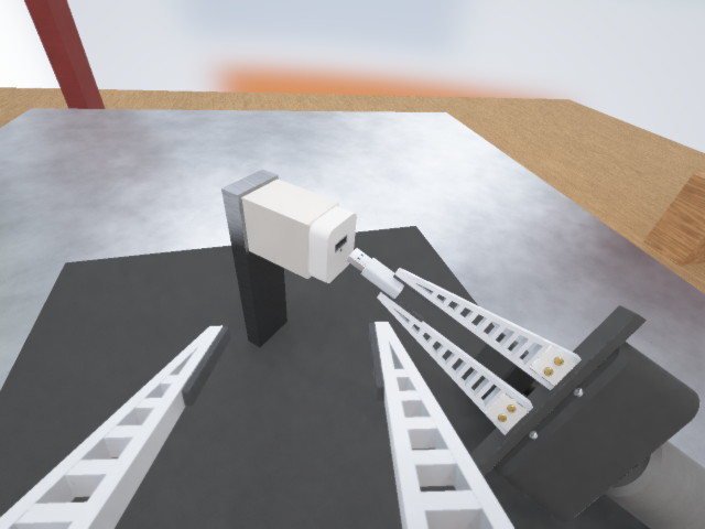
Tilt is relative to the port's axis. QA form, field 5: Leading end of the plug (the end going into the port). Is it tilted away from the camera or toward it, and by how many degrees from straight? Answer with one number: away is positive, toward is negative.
-16°

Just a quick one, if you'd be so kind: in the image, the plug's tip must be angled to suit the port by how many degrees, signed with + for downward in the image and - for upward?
+14°

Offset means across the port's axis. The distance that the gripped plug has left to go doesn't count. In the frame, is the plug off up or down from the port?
down

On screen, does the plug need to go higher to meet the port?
Yes
